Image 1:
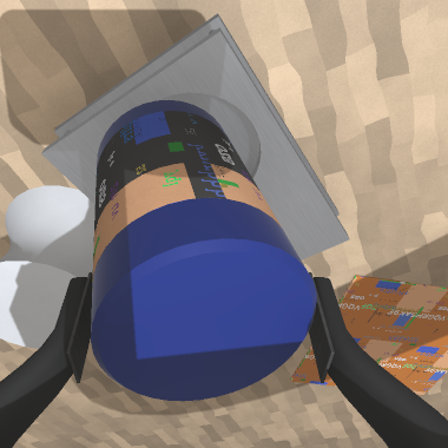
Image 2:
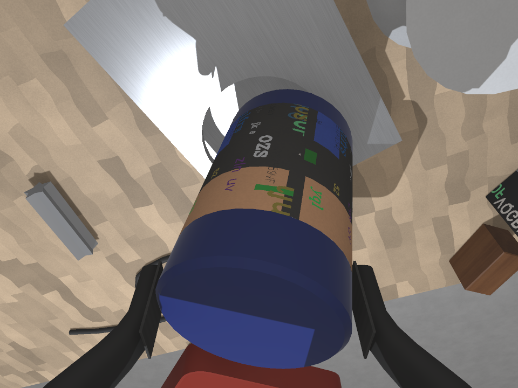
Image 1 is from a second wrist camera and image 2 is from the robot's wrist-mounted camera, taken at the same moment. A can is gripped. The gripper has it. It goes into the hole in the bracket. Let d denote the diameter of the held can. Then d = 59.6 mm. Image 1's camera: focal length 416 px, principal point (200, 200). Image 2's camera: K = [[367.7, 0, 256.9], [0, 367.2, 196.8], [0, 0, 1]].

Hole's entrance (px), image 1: (192, 156)
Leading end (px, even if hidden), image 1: (165, 163)
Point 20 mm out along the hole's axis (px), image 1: (192, 182)
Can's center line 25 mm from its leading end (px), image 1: (172, 192)
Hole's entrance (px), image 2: (264, 138)
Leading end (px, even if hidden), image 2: (289, 144)
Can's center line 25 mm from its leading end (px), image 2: (282, 176)
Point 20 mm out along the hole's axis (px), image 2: (264, 158)
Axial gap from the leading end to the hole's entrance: 6 mm
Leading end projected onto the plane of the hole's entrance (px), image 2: (288, 138)
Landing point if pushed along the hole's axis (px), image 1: (166, 156)

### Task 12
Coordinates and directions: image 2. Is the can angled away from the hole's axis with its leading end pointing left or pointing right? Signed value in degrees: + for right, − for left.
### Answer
11

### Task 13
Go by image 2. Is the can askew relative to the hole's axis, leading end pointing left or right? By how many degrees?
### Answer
11° right

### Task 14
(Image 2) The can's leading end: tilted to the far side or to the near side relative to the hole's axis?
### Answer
Near side

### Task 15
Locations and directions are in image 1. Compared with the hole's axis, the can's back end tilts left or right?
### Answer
Right

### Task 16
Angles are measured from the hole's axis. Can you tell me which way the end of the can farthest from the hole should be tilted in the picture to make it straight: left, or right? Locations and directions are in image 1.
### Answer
Left
